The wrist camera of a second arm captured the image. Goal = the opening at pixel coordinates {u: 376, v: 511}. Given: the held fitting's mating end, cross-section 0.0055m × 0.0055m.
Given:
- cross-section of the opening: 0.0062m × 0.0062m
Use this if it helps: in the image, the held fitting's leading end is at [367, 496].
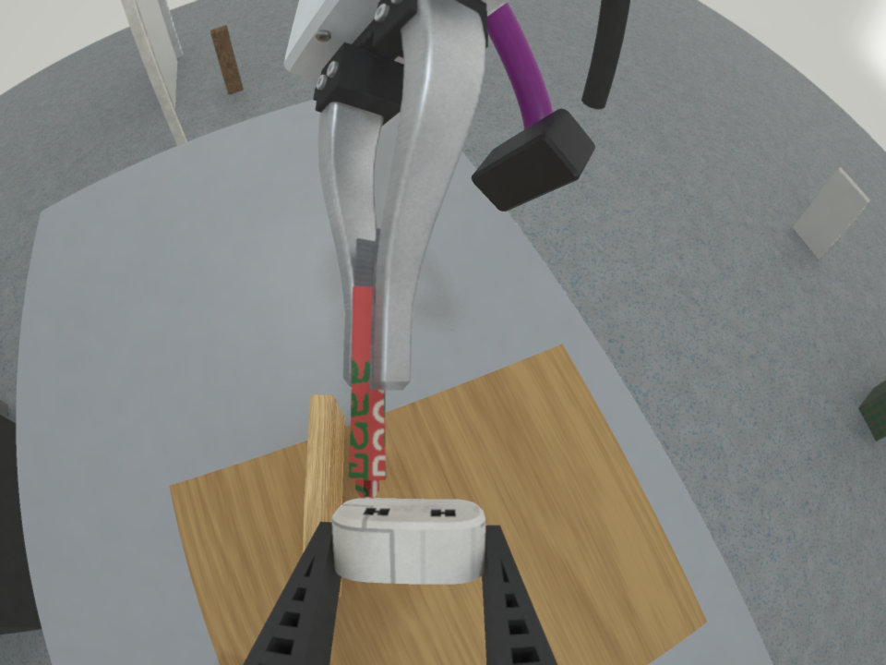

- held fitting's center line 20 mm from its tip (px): [368, 413]
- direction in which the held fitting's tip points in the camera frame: [-0.02, 1.00, -0.10]
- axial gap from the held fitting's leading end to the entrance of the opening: 6 mm
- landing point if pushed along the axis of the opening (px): [368, 520]
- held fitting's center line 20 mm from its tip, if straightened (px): [366, 412]
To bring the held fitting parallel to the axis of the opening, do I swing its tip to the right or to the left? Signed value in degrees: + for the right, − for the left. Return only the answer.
1.1
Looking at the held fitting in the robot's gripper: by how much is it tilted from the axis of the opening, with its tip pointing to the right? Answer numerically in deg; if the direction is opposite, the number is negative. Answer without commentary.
-1.1
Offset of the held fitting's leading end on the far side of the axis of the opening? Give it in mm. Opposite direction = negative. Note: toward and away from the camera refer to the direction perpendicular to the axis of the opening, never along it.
-7
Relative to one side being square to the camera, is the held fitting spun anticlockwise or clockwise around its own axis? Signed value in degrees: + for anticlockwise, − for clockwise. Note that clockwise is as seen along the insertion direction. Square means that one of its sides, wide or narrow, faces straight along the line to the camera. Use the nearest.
-1.0
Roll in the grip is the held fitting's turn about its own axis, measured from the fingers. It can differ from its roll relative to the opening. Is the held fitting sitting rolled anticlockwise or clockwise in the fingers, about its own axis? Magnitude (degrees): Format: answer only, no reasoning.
28.5° clockwise
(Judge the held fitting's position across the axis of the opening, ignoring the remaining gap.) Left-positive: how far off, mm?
2 mm
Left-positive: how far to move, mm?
-2 mm
